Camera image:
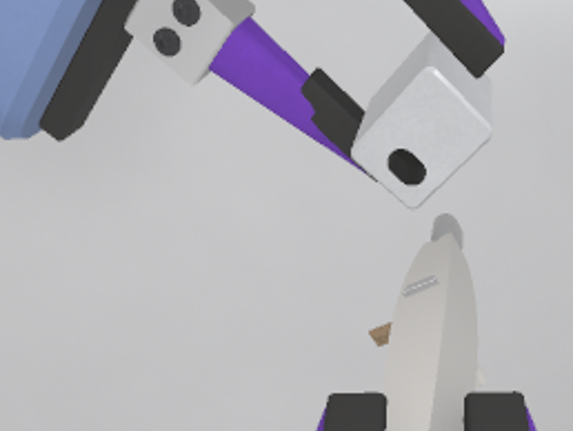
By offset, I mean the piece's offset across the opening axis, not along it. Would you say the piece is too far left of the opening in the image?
No
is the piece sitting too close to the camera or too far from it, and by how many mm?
too far from the camera, 8.6 mm
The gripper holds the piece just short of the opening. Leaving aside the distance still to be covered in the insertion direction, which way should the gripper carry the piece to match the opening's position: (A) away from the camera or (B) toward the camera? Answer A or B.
B
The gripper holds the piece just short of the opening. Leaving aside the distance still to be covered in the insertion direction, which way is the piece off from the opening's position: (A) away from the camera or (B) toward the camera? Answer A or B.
A
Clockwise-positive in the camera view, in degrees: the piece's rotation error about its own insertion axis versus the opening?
18.4°
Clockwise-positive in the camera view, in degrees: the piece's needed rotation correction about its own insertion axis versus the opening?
-18.4°
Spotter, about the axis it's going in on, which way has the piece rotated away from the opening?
Clockwise
